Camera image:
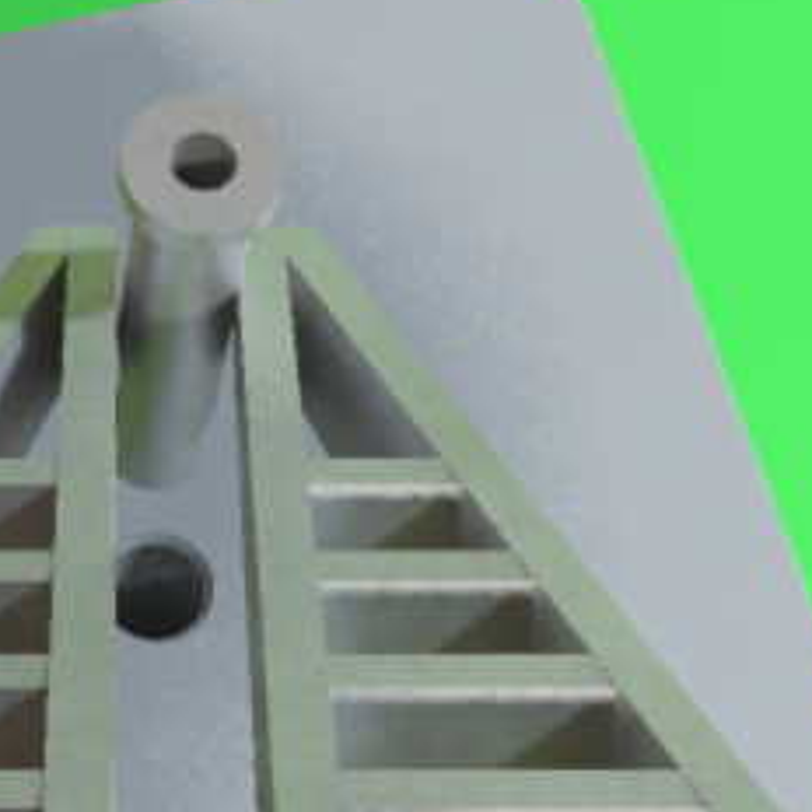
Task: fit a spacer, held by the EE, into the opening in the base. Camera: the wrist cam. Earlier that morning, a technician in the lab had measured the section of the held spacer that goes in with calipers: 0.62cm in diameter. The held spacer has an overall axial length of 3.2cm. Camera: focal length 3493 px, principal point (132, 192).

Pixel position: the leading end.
(154, 442)
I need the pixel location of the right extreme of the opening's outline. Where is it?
(205, 588)
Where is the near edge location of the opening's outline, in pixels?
(152, 636)
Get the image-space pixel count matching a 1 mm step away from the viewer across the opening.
14.8
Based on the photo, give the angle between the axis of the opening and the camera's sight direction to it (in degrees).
23 deg
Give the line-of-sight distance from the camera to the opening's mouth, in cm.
21.9 cm
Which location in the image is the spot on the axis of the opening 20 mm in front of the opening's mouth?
(155, 448)
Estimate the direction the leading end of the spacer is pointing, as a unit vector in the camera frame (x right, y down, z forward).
[-0.07, 0.50, 0.86]
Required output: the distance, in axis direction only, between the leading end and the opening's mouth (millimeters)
17 mm
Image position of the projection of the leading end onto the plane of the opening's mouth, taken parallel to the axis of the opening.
(153, 563)
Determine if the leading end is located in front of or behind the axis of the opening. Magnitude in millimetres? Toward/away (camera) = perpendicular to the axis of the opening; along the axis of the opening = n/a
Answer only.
Behind, 2 mm
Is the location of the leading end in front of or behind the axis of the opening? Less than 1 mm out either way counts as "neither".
Behind
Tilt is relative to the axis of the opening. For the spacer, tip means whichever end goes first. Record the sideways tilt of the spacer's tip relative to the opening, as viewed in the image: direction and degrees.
Left, 4°
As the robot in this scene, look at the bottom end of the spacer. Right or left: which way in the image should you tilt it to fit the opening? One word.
right
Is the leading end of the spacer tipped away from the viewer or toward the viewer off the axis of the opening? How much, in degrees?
0 deg
